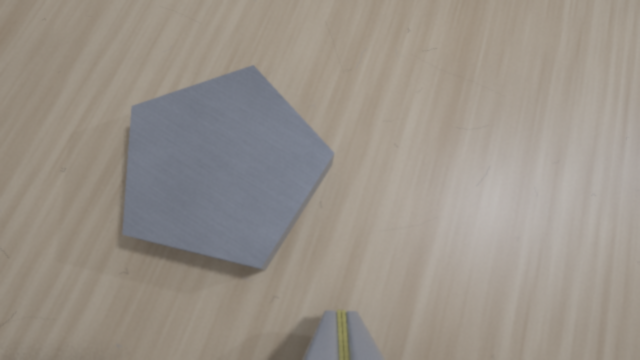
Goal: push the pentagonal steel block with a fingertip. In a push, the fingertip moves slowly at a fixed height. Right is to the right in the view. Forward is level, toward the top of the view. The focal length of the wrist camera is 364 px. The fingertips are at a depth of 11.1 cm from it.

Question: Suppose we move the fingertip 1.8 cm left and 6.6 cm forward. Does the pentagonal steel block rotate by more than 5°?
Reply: Yes

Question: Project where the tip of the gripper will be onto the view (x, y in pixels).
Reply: (285, 121)

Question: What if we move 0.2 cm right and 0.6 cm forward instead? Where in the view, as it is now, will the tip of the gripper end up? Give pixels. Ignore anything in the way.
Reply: (345, 300)
